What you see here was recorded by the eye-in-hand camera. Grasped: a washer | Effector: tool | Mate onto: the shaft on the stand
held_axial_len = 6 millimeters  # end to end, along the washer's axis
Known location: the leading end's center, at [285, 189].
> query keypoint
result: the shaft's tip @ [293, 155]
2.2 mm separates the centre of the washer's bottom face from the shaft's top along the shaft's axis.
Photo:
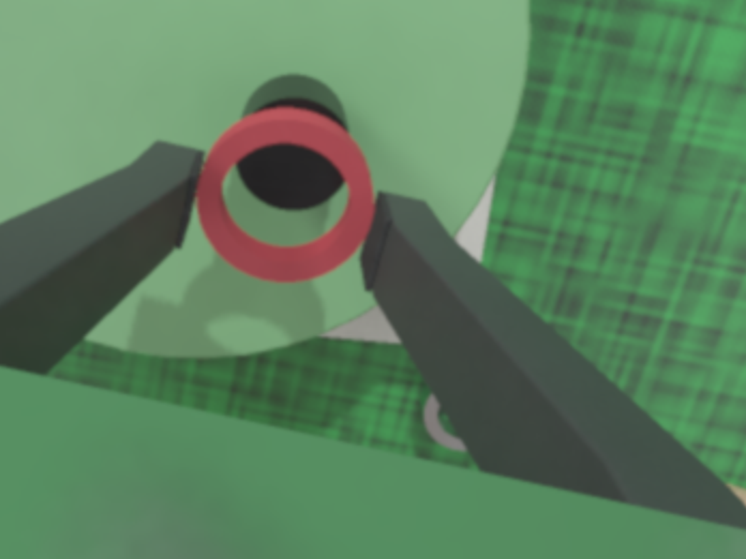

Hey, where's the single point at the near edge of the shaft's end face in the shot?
[294, 97]
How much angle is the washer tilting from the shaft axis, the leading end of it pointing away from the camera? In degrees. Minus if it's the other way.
-4.3
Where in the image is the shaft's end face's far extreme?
[292, 211]
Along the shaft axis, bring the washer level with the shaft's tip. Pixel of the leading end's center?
[285, 185]
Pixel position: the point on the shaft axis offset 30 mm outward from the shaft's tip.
[293, 212]
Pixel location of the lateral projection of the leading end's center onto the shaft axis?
[293, 158]
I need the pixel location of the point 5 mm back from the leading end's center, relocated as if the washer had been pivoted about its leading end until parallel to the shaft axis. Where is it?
[285, 198]
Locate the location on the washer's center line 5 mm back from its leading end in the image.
[284, 200]
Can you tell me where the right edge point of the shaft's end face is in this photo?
[353, 156]
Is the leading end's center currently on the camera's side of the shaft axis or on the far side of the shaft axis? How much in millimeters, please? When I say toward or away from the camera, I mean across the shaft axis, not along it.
6 mm to the far side
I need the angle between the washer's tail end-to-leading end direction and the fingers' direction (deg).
4.3
